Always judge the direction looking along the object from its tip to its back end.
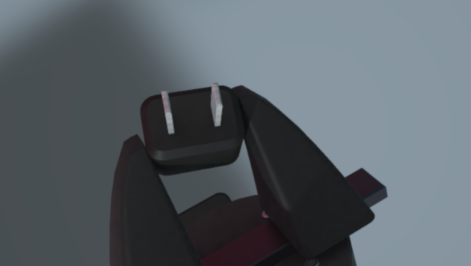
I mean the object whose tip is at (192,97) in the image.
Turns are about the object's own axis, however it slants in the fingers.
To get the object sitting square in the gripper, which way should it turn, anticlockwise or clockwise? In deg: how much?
18 deg anticlockwise
